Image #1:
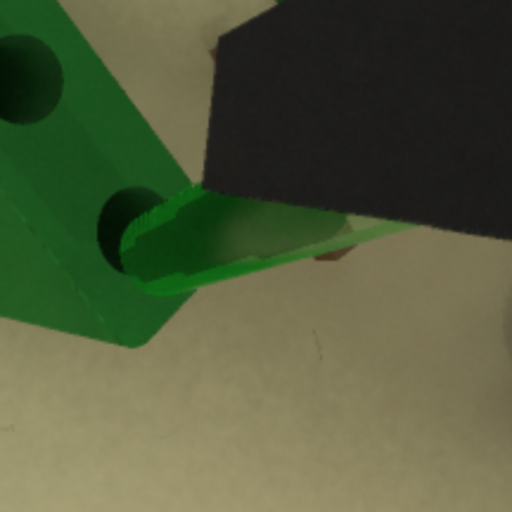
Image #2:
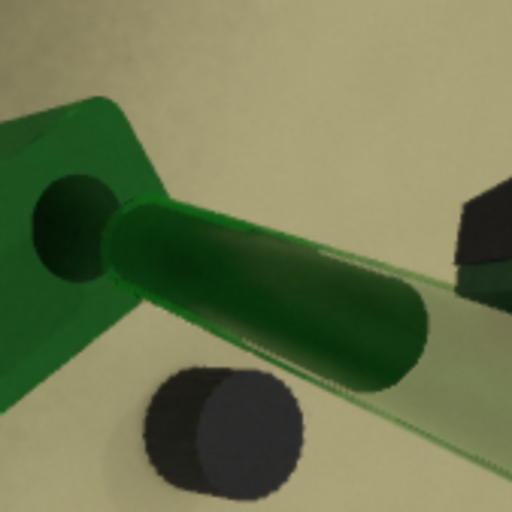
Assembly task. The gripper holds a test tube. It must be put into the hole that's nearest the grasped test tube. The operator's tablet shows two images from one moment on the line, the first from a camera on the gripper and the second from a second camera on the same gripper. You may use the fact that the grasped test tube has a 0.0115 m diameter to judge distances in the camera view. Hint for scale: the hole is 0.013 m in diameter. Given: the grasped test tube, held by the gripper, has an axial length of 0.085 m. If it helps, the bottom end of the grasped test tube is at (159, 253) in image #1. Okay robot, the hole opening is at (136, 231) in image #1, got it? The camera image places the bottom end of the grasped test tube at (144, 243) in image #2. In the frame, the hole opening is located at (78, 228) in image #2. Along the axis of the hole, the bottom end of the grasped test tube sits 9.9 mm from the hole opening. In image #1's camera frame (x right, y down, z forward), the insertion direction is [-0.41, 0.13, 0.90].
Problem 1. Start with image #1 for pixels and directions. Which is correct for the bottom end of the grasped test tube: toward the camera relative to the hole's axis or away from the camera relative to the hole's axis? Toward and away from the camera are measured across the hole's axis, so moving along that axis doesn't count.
Toward
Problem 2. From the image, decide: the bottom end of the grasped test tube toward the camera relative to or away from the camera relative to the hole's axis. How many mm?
1.8 mm toward
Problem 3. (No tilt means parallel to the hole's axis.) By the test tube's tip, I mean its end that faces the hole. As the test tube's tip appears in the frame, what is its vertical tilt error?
Tip tilted down
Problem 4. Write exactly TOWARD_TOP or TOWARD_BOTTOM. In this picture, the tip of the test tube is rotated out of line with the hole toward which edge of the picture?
TOWARD_BOTTOM
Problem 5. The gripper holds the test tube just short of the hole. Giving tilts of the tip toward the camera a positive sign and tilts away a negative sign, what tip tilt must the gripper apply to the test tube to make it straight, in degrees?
+13°
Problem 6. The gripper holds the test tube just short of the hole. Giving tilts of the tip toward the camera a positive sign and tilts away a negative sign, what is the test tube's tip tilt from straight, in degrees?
-13°
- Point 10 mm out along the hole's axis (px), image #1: (171, 232)
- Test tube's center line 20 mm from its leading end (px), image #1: (206, 234)
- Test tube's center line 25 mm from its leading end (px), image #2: (245, 284)
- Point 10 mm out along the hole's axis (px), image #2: (125, 223)
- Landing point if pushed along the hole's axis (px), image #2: (98, 247)
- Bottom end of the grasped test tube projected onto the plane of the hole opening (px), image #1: (125, 251)
